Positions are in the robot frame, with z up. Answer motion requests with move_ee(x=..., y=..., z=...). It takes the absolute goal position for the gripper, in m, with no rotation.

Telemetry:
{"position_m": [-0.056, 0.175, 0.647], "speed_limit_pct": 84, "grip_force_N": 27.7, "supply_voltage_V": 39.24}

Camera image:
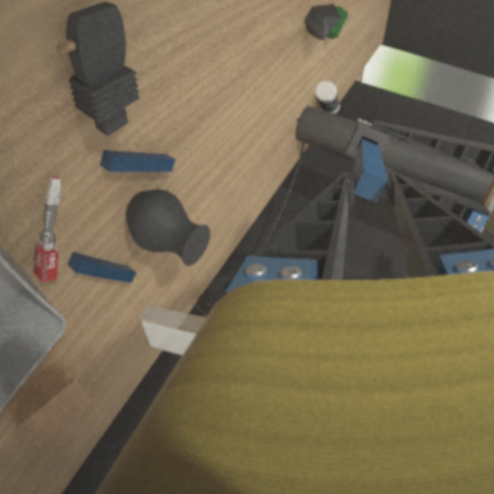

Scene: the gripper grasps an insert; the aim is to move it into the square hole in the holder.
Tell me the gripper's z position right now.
0.647 m
